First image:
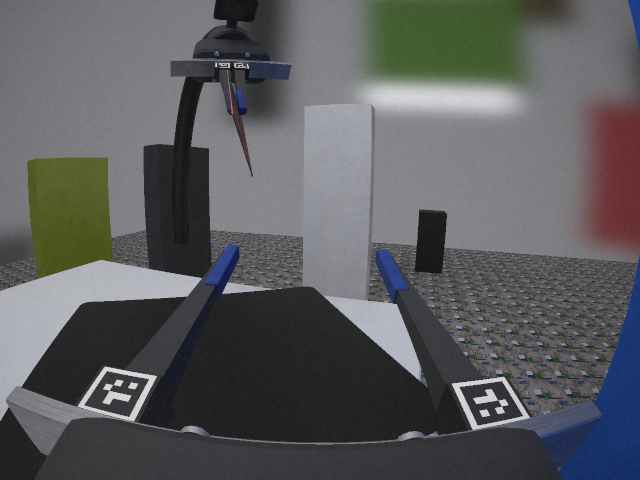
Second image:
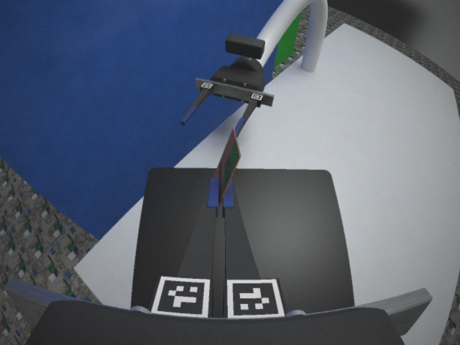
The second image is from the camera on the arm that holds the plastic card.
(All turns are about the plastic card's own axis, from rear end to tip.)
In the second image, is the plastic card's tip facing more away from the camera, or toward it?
Away

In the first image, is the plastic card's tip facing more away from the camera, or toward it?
Toward

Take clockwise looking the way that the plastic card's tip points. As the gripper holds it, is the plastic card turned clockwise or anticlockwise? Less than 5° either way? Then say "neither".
Clockwise

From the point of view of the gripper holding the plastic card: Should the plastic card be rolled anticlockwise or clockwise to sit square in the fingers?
Anticlockwise
